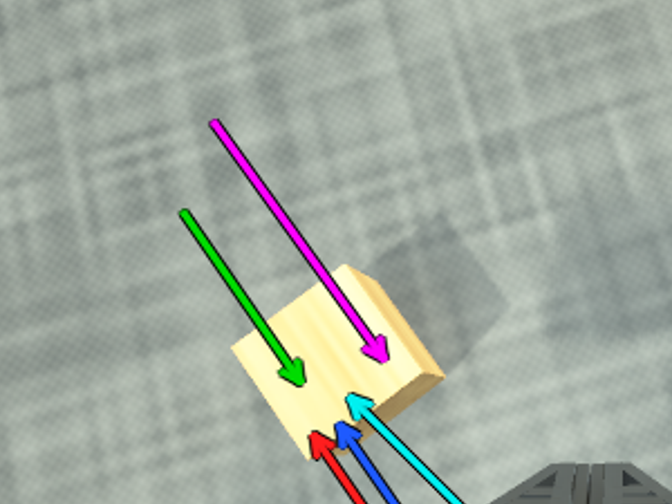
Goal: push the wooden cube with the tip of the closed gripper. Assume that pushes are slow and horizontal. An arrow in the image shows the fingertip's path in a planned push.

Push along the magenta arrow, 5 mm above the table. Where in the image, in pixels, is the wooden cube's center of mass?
(345, 363)

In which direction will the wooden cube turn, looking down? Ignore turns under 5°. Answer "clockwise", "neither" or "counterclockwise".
clockwise
